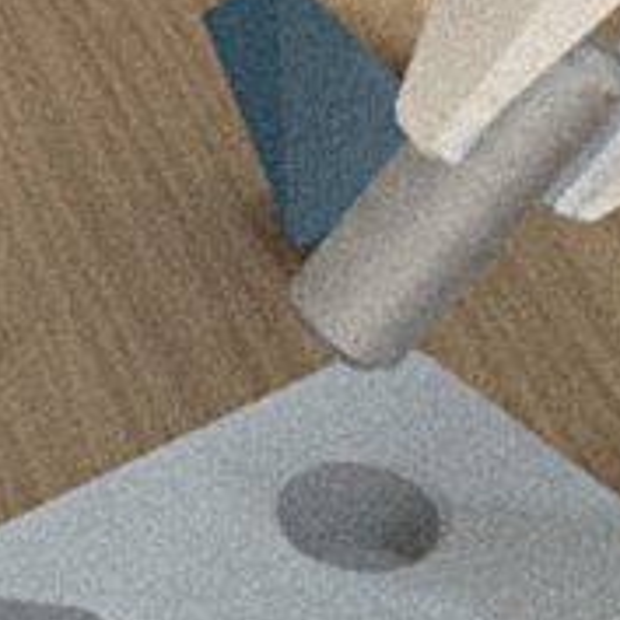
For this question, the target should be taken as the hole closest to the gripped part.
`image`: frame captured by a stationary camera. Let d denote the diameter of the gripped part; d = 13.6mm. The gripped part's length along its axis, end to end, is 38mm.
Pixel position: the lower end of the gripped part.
(333, 338)
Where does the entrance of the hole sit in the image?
(358, 507)
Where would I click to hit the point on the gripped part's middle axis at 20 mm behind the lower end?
(462, 182)
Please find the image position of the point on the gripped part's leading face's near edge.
(335, 359)
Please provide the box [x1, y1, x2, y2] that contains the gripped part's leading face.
[294, 306, 371, 370]
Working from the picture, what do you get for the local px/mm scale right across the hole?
9.7
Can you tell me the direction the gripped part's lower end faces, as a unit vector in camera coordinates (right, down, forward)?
[-0.52, 0.69, 0.51]
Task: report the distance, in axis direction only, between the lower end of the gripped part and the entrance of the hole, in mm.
20
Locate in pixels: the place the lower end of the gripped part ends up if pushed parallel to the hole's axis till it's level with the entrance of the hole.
(310, 487)
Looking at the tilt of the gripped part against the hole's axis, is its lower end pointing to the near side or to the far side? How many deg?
16 degrees to the near side
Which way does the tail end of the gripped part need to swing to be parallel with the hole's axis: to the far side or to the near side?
Near side
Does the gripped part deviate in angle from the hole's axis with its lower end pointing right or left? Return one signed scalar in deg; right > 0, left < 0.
-29
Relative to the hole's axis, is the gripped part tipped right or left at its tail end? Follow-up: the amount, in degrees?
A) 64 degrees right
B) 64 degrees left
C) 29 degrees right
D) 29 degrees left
C
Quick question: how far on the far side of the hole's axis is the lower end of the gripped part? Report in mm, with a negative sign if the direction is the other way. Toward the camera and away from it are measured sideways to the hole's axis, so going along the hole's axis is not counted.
2
